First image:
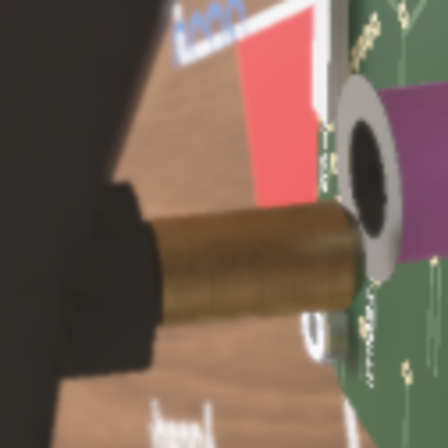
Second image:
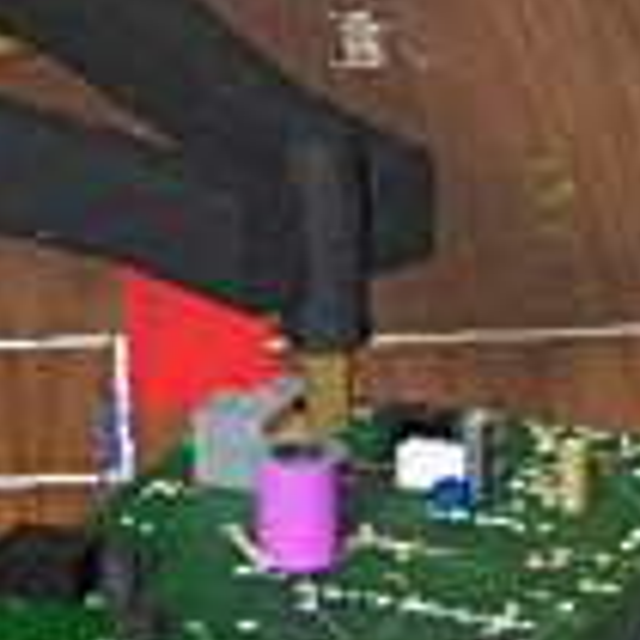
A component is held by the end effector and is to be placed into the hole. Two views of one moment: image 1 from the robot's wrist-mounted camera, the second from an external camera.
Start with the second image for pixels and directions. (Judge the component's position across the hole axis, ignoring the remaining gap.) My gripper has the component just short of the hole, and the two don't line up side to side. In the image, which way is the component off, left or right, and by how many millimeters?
Right, 3.5 mm
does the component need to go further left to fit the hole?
yes
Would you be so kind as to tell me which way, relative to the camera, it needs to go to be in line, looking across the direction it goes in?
Toward the camera
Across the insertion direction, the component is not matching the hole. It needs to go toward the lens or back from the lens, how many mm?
Toward the lens, 1.5 mm.
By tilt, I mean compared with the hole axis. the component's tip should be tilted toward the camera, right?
yes
